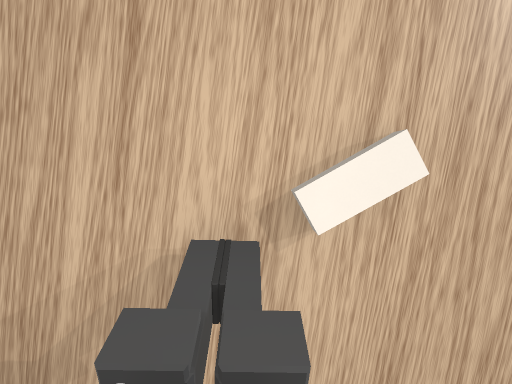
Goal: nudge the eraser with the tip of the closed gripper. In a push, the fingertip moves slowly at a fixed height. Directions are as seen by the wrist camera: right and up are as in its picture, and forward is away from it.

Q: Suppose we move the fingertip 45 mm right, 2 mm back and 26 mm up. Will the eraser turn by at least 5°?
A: No.

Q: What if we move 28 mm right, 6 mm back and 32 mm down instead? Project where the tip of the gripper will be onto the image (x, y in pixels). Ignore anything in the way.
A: (289, 335)
